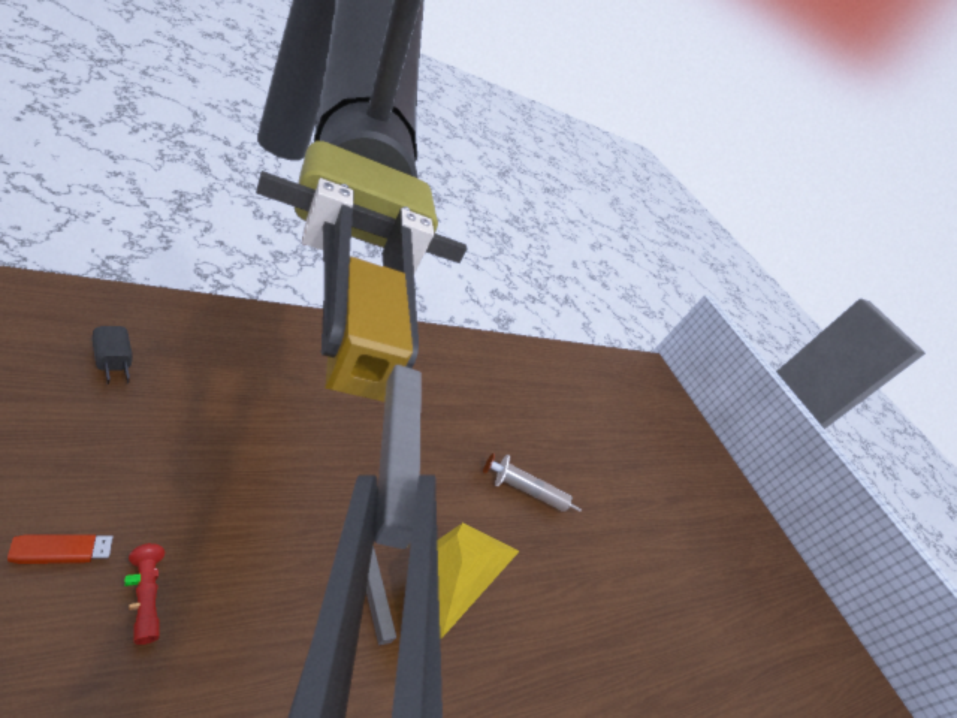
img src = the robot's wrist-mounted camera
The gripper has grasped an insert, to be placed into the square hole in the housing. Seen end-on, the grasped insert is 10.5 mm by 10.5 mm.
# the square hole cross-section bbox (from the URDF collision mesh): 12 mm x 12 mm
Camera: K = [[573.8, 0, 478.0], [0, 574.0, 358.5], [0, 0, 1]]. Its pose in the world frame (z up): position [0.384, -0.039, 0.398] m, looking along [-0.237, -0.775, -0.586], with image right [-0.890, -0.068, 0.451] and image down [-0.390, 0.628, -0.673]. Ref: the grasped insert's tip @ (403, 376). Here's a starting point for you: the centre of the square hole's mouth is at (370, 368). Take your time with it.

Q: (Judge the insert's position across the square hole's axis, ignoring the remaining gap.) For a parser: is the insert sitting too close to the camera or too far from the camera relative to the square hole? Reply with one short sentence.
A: It is too close to the camera.

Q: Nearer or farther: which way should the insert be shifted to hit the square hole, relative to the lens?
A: Farther

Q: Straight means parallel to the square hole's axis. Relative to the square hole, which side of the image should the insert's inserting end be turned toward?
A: Left

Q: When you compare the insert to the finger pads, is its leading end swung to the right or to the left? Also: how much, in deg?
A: Left, 2.9°

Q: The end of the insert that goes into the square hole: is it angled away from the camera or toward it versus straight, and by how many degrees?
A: Away from the camera, 1.5°

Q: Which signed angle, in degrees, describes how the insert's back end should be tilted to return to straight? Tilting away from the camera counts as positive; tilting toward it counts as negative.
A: +1.5°

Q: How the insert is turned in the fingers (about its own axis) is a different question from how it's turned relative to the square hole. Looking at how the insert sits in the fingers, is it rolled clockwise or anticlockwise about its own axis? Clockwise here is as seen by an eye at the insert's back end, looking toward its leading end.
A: Clockwise

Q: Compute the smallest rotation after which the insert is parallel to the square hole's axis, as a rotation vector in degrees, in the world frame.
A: [1, 0, 5]

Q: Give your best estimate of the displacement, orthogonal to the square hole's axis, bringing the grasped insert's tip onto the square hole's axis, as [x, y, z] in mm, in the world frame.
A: [10.5, 2.7, -5.9]

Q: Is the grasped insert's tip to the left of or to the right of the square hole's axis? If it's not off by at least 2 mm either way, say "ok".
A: Right

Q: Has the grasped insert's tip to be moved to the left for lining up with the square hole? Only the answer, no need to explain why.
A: Yes

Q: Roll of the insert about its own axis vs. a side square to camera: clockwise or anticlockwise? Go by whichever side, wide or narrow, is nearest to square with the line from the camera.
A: Clockwise

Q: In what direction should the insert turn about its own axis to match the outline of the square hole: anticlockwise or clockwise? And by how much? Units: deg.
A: Anticlockwise, 0.7°
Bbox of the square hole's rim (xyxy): [349, 353, 390, 383]
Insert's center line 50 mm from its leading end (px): (398, 484)
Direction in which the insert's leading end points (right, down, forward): [-0.07, -0.63, 0.77]
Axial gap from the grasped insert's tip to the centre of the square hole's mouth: 7 mm
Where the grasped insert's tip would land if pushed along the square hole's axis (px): (402, 364)
